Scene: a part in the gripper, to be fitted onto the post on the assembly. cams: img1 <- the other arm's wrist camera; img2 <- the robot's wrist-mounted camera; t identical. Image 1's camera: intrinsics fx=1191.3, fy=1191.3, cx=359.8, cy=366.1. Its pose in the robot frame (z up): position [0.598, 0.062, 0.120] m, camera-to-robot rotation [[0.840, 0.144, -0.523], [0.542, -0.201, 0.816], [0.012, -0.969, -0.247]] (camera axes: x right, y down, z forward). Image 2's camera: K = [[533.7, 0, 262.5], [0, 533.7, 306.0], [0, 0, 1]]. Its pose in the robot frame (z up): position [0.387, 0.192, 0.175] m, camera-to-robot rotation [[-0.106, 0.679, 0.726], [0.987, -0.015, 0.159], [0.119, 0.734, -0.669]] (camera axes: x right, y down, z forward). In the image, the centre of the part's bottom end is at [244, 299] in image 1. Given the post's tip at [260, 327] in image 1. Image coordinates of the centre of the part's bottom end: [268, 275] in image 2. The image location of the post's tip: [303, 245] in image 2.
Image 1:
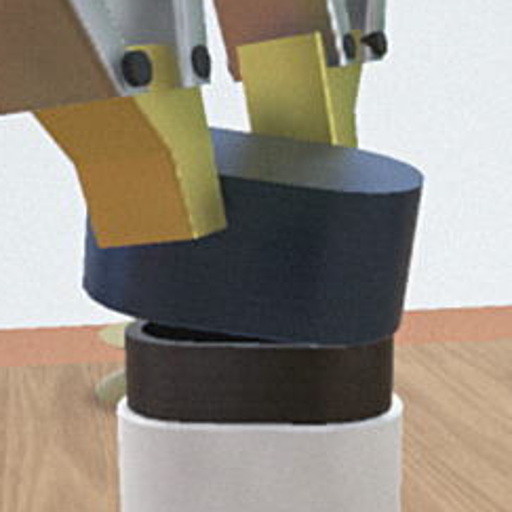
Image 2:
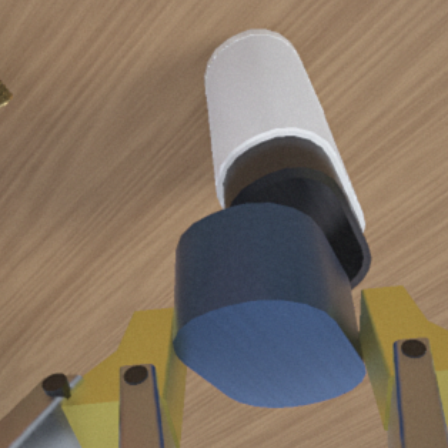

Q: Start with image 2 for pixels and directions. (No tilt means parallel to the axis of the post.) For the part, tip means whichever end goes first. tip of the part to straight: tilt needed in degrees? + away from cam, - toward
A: +9°

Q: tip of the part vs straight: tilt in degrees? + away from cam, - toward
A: -9°

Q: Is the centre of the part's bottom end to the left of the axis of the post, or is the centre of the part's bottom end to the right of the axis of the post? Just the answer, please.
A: left

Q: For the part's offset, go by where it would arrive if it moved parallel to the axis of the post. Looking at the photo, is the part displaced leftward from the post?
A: Yes

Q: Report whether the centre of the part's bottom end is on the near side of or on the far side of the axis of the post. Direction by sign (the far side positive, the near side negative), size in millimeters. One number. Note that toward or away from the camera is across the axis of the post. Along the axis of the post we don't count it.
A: 1.0

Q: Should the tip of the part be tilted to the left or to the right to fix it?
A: The tip should be tilted to the left.

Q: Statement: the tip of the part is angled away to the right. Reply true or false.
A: true

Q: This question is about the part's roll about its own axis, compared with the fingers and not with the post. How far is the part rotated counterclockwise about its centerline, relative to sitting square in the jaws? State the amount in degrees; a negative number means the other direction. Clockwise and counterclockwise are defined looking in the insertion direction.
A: 21

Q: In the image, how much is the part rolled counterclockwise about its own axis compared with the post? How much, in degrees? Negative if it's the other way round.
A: -1

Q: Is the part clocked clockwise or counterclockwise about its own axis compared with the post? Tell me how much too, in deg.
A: clockwise, 1°

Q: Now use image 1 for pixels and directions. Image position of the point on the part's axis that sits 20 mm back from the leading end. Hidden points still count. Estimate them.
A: [257, 181]

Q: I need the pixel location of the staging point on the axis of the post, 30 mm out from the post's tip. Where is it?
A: [259, 154]

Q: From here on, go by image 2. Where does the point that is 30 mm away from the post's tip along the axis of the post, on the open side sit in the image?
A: [326, 336]

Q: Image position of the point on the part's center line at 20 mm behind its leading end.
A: [274, 346]

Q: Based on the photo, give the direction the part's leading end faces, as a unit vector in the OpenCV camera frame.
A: [-0.06, -0.84, 0.54]

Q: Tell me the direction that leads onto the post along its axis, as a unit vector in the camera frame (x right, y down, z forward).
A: [-0.12, -0.73, 0.67]

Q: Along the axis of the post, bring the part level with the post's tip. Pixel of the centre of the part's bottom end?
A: [265, 256]

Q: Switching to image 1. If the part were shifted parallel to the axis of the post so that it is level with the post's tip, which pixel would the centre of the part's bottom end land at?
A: [245, 339]

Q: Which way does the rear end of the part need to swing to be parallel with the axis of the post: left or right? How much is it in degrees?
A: left, 6°

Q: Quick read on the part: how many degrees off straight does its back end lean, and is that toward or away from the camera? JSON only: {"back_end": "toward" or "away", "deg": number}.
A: {"back_end": "toward", "deg": 8}

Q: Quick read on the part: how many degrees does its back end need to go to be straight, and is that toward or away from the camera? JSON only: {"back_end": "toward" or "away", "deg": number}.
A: {"back_end": "away", "deg": 8}
